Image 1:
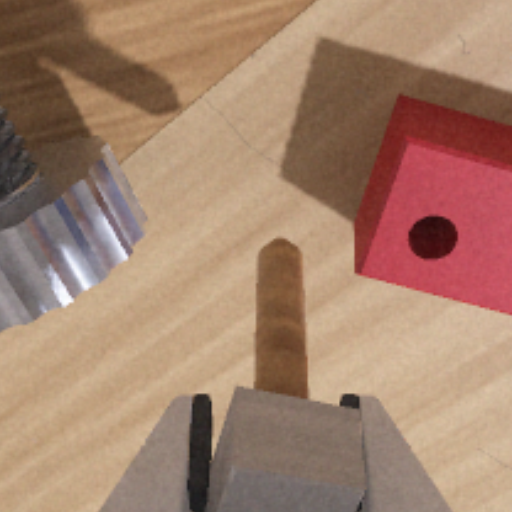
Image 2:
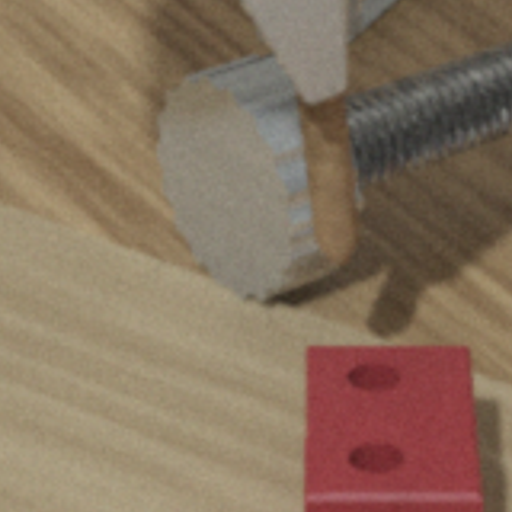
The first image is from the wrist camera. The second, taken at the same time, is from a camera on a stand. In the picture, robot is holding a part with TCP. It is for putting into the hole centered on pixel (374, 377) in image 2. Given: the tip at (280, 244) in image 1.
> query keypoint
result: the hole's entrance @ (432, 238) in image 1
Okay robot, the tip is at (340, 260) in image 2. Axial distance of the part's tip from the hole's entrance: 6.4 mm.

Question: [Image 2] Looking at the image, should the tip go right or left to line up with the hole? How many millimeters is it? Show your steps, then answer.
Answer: Tip at (340, 260), hole at (374, 377)
Gap along the axis ≈ 6.4 mm
Pushed straight in, it lands at (340, 296)
Its miss has a component of 33.3 px left
Scale that way ≈ 6.56 px/mm
Offset = 33.3 / 6.56 = 5.1 mm
=> 5.1 mm right

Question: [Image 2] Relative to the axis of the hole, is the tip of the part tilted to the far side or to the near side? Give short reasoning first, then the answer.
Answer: Tip at (340, 260)
20 mm back along its center line: (326, 148)
If it were straight, that would be at (339, 142)
The difference has a component of 5.0 px to the near side
At about 3.08 px/mm, that's 5.0 / 3.08 = 1.6 mm
Its rear end leans asin(1.6 / 20) = 5° that way, so its tip points to the far side
=> far side

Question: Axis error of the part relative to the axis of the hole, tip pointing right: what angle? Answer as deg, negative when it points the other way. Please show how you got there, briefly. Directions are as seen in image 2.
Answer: Tip at (340, 260)
20 mm back along its center line: (326, 148)
If it were straight, that would be at (339, 142)
The difference has a component of 12.8 px left
At about 6.68 px/mm, that's 12.8 / 6.68 = 1.9 mm
Its rear end leans asin(1.9 / 20) = 5° that way, so its tip points right
=> 5

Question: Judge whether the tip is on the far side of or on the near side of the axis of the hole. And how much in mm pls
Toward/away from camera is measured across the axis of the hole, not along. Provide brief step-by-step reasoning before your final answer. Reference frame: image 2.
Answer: Image 2: tip at (340, 260), hole at (374, 377)
Image 1: tip at (280, 244), hole at (432, 238)
Let g be the gap along the axis, d the offset away from image 2's camera, and s the offset to the right in image 2
s ≈ -5.1 mm
In image 2 it looks 17.9 mm out along the axis: 0.85 g + 0.52 d = 17.9
In image 1 it looks -23.2 mm across the axis (right is positive): -0.87 d + 0.49 s = -23.2
Solving: g = 6.5 mm, d = 23.8 mm
=> 23.8 mm to the far side

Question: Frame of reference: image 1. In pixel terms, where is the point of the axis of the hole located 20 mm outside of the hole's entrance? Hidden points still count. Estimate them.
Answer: (443, 301)

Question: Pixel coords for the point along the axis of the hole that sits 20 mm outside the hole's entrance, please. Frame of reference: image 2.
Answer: (374, 258)

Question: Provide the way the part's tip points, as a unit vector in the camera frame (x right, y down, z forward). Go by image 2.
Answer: [0.07, 0.74, 0.67]

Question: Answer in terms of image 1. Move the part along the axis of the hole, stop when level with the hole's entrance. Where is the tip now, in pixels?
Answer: (282, 226)

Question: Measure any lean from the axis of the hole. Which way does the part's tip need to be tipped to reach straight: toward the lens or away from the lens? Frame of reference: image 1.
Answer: Away from the lens, by 7°.

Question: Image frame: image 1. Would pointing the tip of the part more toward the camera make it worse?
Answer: Yes
